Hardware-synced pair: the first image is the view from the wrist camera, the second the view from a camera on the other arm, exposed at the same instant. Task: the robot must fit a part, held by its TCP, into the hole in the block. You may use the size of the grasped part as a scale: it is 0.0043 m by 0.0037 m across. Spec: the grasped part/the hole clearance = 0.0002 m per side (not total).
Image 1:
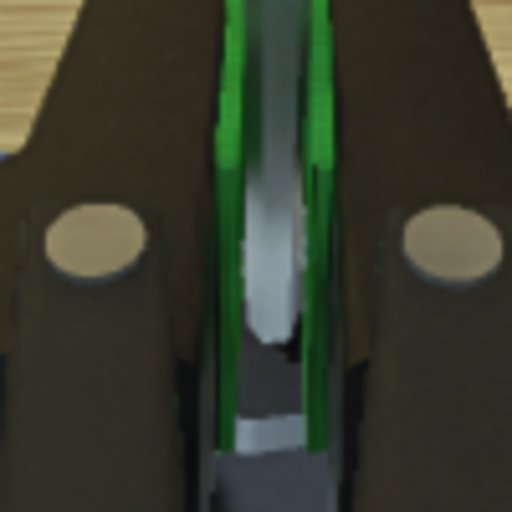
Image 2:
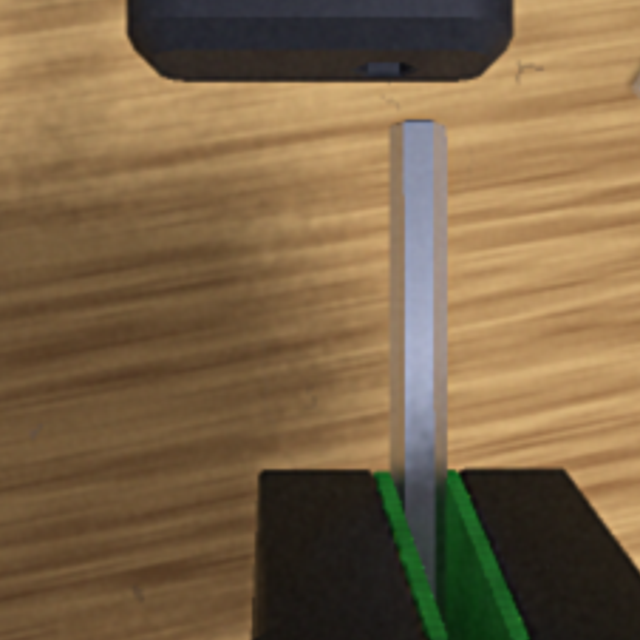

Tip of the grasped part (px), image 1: (272, 318)
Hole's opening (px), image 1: (299, 333)
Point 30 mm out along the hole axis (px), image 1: (308, 173)
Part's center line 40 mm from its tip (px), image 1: (276, 80)
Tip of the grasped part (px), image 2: (417, 124)
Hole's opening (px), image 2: (385, 70)
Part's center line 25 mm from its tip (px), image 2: (418, 466)
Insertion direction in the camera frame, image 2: [0.00, -1.00, -0.03]
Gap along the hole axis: 3.9 mm
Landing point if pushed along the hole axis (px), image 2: (417, 70)
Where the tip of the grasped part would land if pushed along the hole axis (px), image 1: (272, 336)
